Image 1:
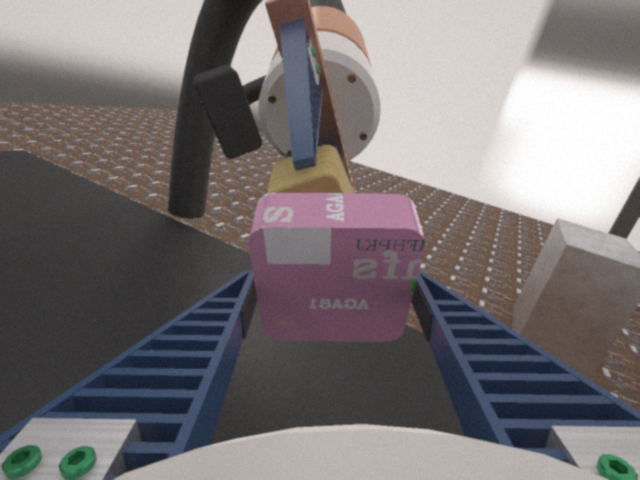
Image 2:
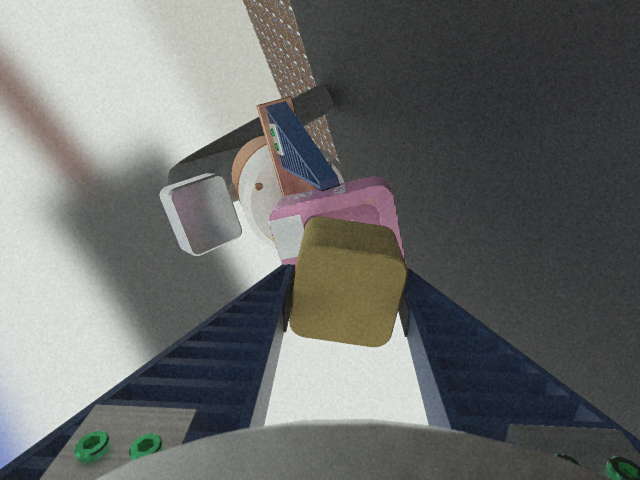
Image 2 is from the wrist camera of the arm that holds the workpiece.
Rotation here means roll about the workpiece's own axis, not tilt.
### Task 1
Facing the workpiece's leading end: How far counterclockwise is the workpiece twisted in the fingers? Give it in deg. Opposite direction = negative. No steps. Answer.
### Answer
+7

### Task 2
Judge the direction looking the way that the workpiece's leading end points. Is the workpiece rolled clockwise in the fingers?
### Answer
yes

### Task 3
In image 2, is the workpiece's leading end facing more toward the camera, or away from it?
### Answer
away

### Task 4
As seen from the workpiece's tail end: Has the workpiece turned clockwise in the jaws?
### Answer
yes

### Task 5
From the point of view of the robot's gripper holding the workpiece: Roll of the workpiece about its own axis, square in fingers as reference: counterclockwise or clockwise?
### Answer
clockwise
